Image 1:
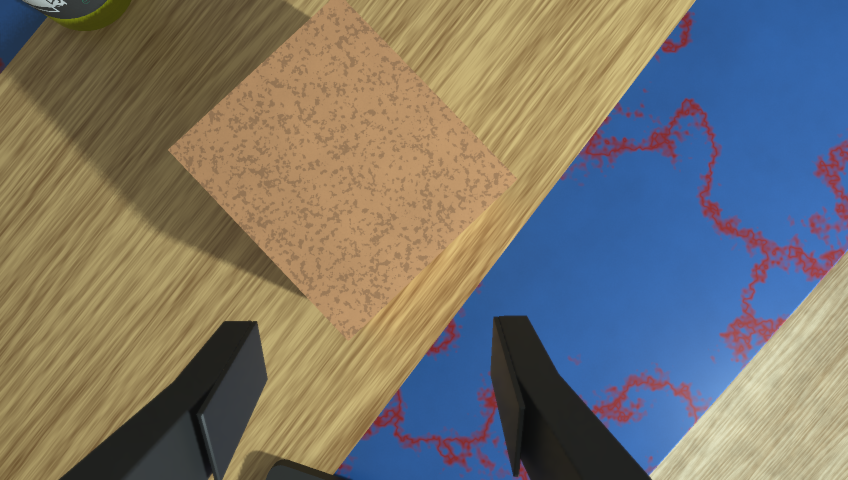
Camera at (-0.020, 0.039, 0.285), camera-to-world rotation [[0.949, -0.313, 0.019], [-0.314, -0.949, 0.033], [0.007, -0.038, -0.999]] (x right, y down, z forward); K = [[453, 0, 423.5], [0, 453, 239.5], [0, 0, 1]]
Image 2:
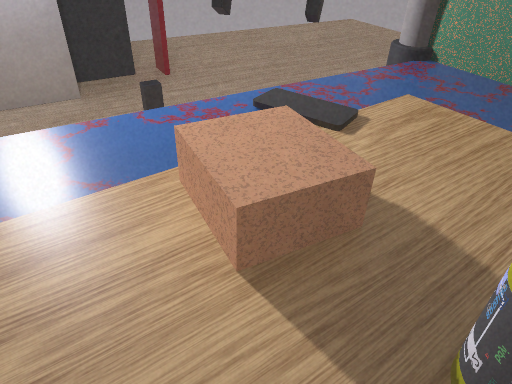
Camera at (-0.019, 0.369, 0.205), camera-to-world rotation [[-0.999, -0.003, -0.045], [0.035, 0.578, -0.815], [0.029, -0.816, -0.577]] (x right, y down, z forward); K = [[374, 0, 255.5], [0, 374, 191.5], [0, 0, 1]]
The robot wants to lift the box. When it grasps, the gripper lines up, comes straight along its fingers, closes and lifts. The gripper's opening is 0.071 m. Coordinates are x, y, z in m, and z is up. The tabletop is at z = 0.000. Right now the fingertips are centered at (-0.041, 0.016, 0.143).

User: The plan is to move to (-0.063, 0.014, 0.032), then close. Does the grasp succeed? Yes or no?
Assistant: No
